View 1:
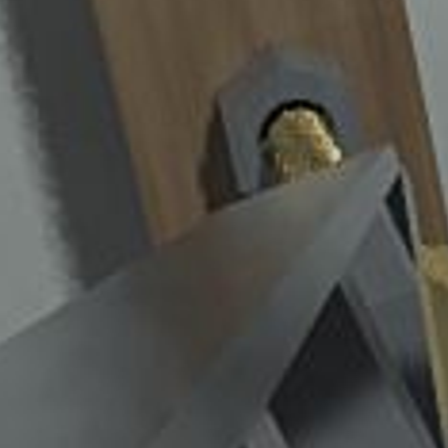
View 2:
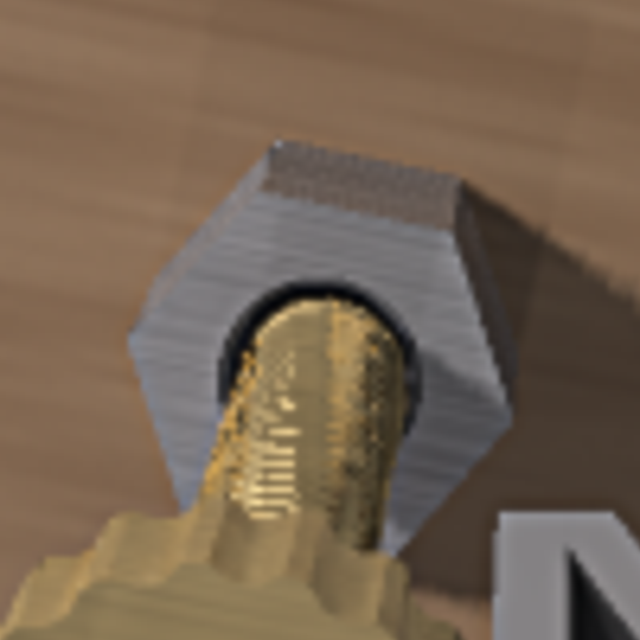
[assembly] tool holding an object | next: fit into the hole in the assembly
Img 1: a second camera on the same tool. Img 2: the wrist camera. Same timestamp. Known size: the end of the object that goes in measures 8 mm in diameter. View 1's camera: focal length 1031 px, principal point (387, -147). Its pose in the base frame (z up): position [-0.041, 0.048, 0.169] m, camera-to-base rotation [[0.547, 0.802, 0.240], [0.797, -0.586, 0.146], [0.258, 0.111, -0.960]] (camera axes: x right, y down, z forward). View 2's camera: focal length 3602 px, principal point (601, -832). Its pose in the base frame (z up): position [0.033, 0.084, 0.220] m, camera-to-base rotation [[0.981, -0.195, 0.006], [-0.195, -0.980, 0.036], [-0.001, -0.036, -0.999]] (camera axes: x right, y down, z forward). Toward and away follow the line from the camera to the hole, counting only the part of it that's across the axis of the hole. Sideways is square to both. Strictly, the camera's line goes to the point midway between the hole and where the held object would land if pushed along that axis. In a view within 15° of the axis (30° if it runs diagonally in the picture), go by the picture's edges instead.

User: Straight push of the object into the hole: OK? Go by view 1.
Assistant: Yes. It's lined up and straight, so guide it straight in.
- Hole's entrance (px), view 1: (296, 136)
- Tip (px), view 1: (297, 139)
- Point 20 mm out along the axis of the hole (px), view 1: (329, 209)
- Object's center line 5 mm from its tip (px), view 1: (305, 155)
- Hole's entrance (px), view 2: (319, 381)
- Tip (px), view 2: (325, 381)
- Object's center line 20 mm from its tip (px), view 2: (286, 526)
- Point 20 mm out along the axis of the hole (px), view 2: (281, 526)
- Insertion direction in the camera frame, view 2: [0.00, 0.04, 1.00]
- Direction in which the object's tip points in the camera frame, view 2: [0.00, 0.04, 1.00]
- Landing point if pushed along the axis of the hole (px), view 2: (325, 380)
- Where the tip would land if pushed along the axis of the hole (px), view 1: (297, 138)
